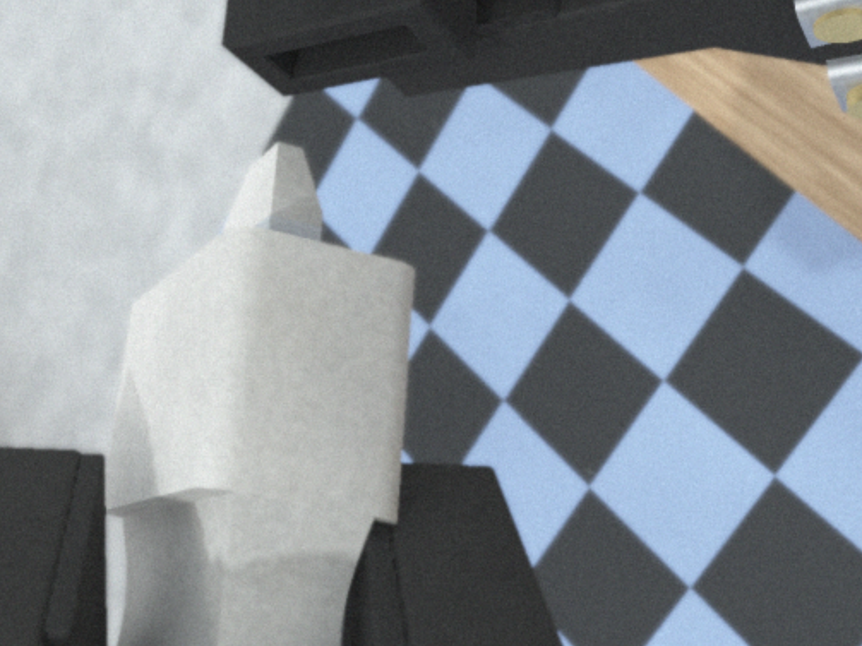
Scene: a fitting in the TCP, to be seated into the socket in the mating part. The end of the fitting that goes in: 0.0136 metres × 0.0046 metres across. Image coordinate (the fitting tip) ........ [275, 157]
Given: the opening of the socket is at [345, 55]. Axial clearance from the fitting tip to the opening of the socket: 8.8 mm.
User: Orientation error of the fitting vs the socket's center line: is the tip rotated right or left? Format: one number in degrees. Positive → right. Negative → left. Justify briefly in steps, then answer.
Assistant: Tip at [275, 157]
30 mm back along its center line: [234, 505]
If it were straight, that would be at [240, 504]
The difference has a component of 6.5 px left
At about 12.69 px/mm, that's 6.5 / 12.69 = 0.5 mm
Its back end leans asin(0.5 / 30) = 1° that way, so its tip points right
=> 1
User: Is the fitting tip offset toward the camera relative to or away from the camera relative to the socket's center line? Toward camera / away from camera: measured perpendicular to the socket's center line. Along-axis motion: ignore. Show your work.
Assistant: Tip at [275, 157], socket at [345, 55]
Gap along the axis ≈ 8.8 mm
Pushed straight in, it lands at [284, 70]
Its miss has a component of 20.0 px away from the camera
Scale that way ≈ 5.38 px/mm
Offset = 20.0 / 5.38 = 3.7 mm
=> away
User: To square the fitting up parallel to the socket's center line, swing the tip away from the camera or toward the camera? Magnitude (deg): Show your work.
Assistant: Tip at [275, 157]
30 mm back along its center line: [234, 505]
If it were straight, that would be at [240, 504]
The difference has a component of 1.4 px away from the camera
At about 1.91 px/mm, that's 1.4 / 1.91 = 0.7 mm
Its back end leans asin(0.7 / 30) = 1° that way, so its tip points toward the camera
=> away, 1°
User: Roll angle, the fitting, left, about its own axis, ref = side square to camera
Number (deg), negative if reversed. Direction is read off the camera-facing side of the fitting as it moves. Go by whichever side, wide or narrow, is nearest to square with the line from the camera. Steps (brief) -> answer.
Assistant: Across its tip, its midline runs from [263, 154] to [287, 161]
Square to the camera, that would run from [262, 156] to [288, 159]
So it's rolled about 19° right
=> -19
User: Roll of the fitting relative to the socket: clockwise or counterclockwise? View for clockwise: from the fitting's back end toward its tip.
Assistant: counterclockwise
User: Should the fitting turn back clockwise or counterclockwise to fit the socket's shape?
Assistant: clockwise
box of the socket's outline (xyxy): [265, 26, 429, 81]
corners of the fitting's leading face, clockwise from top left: [249, 166], [278, 141], [303, 148], [273, 172]
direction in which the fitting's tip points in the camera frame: [0.13, -0.92, 0.37]
